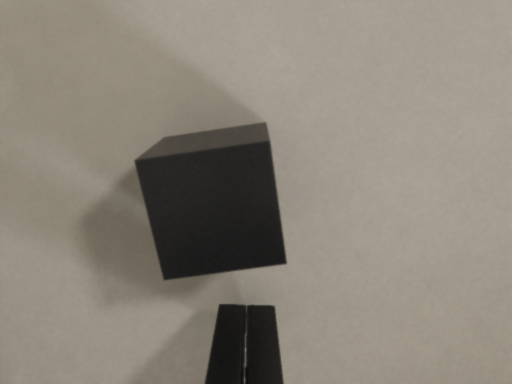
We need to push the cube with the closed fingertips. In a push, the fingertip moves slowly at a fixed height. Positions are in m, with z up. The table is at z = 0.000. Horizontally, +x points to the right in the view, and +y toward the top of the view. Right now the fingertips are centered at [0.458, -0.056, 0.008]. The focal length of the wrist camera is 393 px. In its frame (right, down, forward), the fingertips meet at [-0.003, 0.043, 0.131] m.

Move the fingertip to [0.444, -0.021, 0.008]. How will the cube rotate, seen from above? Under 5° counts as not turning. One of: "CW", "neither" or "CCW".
CW
